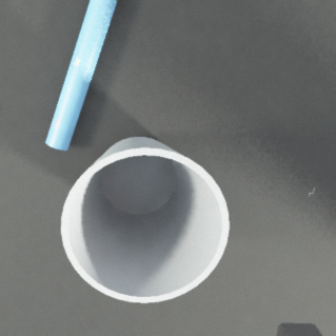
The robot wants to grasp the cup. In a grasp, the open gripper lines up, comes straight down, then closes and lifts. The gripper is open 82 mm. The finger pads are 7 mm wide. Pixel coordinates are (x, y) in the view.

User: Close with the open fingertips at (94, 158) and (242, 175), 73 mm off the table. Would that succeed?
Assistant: No.
